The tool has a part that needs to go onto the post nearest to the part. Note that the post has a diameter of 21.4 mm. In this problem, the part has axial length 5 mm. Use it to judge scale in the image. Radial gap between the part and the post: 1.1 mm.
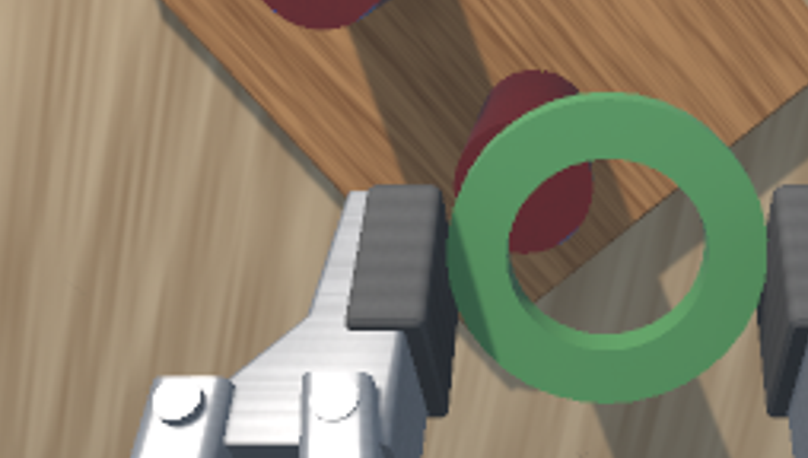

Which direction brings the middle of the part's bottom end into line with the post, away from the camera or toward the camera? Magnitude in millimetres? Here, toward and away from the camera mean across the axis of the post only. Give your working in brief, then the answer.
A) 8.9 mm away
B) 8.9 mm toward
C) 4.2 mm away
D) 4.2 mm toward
Leading end at (606, 243), post at (523, 188)
Gap along the axis ≈ 36.0 mm
Pushed straight on, it lands at (601, 166)
Its miss has a component of 26.3 px toward the camera
Scale that way ≈ 6.28 px/mm
Offset = 26.3 / 6.28 = 4.2 mm
Final answer: C
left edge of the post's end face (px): (453, 183)
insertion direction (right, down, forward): [-0.02, -0.24, 0.97]
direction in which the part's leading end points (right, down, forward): [-0.03, -0.24, 0.97]
